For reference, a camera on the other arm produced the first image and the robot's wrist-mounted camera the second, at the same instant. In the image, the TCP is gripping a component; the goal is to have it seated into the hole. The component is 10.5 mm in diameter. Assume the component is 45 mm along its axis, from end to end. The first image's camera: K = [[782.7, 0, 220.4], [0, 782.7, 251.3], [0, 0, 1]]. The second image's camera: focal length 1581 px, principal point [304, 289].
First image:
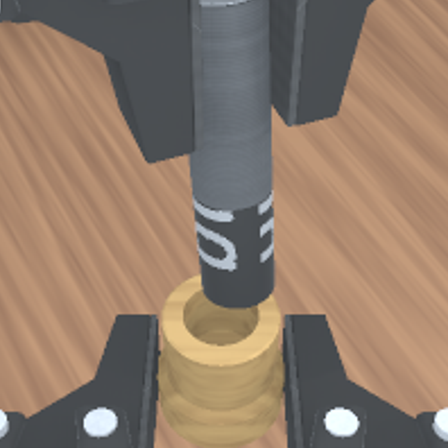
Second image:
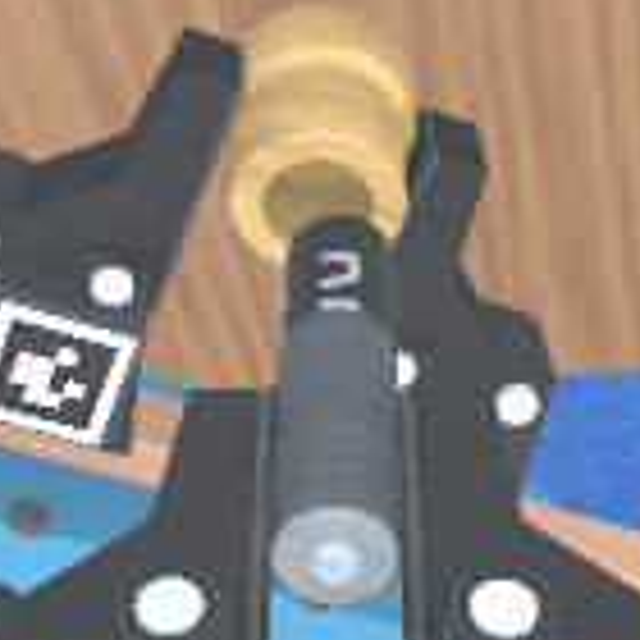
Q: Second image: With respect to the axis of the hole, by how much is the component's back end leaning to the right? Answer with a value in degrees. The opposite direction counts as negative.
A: -1

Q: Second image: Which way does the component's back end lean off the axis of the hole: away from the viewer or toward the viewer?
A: Toward

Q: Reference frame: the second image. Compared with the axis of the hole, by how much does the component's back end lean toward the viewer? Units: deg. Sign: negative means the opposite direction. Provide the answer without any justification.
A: 8

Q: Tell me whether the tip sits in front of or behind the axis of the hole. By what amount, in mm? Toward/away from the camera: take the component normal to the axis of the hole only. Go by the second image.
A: 1.1 mm behind

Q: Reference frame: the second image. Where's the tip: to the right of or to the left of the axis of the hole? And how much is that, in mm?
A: 2.3 mm right

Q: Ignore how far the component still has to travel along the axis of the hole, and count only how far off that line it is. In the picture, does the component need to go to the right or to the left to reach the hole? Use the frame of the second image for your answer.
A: It needs to go to the left.
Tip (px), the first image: [238, 285]
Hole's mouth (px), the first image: [220, 314]
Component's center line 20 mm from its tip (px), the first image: [231, 170]
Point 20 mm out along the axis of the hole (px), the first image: [220, 221]
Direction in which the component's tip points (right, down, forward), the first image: [0.06, 0.76, 0.65]
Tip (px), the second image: [339, 258]
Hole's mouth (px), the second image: [317, 206]
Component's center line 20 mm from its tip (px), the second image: [338, 374]
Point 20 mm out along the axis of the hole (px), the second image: [315, 337]
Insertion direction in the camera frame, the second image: [0.02, -0.64, 0.77]
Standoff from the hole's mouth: 7.1 mm
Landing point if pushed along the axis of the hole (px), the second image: [339, 215]
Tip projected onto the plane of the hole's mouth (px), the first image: [237, 315]

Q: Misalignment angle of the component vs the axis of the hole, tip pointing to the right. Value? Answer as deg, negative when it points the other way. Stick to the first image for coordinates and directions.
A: 4

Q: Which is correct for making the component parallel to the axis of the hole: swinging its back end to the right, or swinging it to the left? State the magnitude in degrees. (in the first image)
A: 4° right
